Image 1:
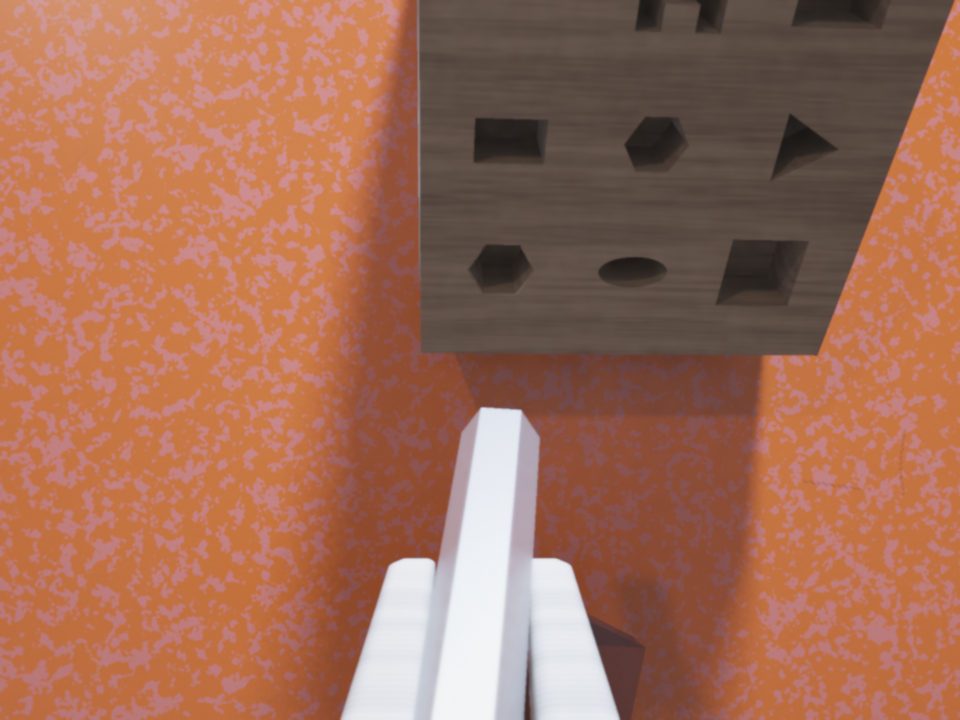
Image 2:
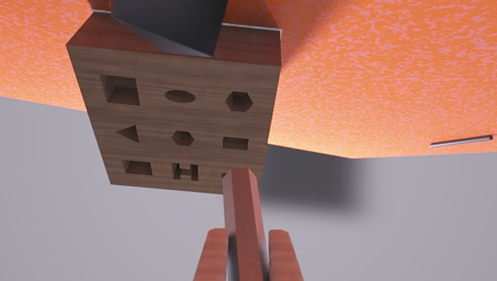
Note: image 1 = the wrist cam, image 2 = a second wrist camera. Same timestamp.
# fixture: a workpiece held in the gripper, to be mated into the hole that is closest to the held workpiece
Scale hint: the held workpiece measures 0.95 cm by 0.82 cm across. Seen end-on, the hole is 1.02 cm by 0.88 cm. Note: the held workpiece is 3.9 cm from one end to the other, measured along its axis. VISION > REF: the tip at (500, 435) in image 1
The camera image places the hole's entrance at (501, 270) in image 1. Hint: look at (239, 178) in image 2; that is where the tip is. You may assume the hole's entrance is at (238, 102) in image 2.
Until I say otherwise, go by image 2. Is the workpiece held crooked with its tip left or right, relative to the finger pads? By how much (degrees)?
left, 6°
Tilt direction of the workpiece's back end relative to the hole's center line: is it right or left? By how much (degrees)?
right, 8°
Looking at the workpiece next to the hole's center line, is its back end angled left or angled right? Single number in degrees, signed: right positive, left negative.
8
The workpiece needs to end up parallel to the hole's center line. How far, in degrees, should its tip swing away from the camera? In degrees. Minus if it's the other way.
0
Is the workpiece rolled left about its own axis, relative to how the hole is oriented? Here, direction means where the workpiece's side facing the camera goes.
yes
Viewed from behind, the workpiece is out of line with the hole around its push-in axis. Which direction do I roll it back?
Clockwise
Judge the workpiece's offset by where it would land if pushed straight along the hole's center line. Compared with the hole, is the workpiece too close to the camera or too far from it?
Too close
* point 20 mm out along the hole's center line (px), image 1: (511, 345)
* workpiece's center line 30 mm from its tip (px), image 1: (473, 659)
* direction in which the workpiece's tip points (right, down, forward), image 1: [0.10, -0.59, 0.80]
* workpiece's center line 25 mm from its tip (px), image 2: (248, 265)
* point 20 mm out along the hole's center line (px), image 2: (234, 142)
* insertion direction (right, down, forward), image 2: [0.05, -0.70, 0.71]
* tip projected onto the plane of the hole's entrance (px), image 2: (246, 98)
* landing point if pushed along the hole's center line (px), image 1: (485, 280)
